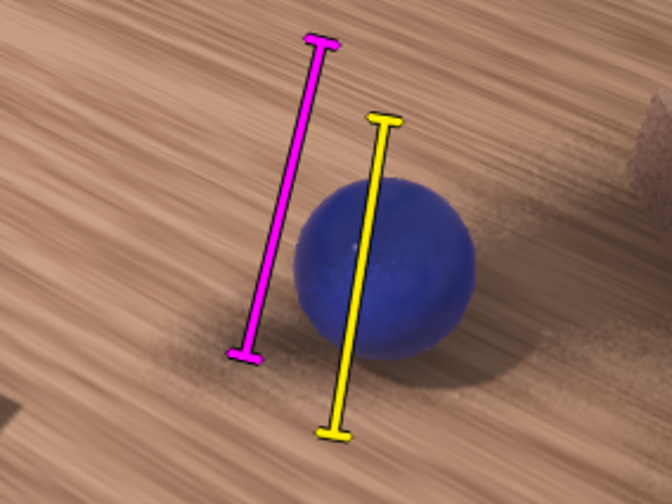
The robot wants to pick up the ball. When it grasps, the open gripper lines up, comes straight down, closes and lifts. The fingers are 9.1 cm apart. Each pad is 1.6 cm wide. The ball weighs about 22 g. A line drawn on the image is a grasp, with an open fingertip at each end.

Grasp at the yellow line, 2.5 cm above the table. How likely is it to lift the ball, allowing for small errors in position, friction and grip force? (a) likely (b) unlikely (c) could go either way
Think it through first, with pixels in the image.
Open fingertips: (333, 434) and (385, 119)
Way in: clear.
The fingers overlap it by 1.7 cm from their tips.
Width at the pads: 3.9 cm
Once gripped, the pads press on it about 10° from head-on.
Weight: about 22 g
Center of mass: (384, 268), 0.5 cm horizontally from the middle of where it's gripped
The pads can hold that.
Answer: a
